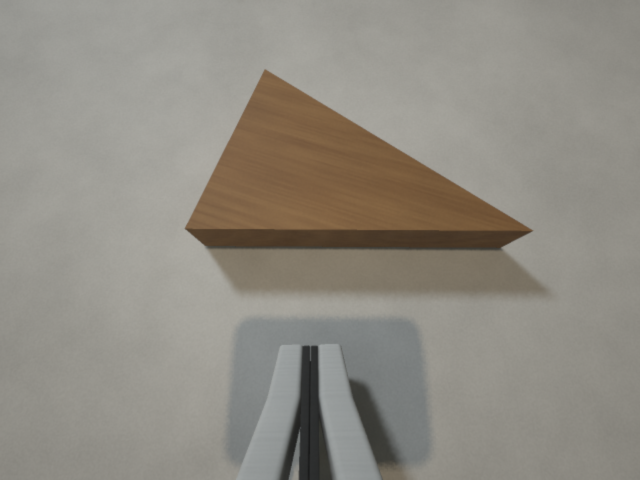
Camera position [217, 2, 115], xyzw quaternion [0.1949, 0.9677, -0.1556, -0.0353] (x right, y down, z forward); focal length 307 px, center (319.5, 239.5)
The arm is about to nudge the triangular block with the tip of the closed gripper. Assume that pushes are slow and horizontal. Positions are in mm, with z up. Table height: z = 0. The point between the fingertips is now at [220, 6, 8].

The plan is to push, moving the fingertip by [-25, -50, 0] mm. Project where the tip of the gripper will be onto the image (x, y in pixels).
[322, 202]

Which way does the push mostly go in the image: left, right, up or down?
up

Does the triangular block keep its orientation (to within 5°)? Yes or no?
Yes
